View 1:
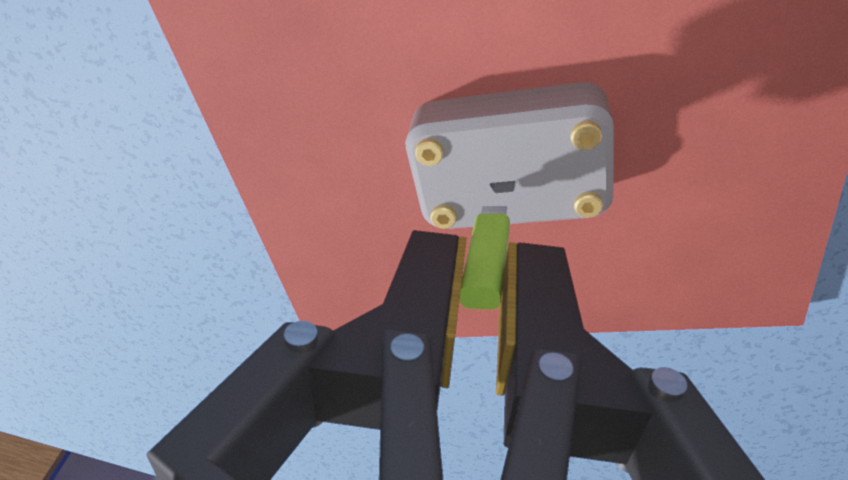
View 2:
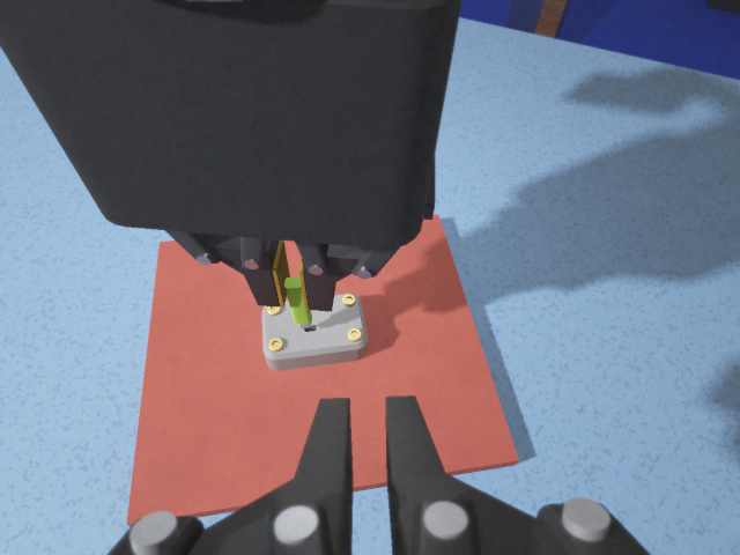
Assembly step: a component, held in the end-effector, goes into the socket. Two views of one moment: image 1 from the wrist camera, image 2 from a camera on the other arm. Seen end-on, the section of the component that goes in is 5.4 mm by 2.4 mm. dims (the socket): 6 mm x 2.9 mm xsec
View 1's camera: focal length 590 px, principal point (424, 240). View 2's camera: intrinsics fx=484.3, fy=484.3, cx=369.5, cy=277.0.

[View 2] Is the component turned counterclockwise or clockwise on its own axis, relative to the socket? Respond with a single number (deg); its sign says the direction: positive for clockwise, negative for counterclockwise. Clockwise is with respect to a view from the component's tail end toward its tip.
4
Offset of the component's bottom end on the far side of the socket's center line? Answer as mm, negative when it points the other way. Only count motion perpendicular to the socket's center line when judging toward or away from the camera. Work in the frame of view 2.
-1.7
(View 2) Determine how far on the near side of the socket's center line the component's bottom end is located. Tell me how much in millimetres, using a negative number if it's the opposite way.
1.7
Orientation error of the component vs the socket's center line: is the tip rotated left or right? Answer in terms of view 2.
Right
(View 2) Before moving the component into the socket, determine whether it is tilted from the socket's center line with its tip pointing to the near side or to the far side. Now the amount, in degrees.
Near side, 4°
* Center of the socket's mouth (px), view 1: (503, 187)
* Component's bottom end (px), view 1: (495, 210)
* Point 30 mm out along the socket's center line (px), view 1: (499, 281)
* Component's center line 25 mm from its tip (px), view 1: (481, 286)
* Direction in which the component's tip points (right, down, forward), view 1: [0.19, -0.58, 0.79]
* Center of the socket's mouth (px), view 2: (310, 328)
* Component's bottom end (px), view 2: (305, 325)
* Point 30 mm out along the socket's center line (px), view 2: (304, 287)
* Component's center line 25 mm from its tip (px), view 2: (295, 287)
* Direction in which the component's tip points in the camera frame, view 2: [0.03, 0.63, 0.78]
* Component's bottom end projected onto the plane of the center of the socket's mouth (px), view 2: (306, 332)
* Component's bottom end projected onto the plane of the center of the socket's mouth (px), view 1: (496, 194)
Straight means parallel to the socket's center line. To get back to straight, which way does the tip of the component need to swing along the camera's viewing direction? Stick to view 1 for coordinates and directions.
Toward the camera
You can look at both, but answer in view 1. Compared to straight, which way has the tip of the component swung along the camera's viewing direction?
Away from the camera
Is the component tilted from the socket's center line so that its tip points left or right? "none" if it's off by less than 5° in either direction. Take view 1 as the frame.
none
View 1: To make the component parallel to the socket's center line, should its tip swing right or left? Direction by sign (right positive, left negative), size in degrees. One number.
-3
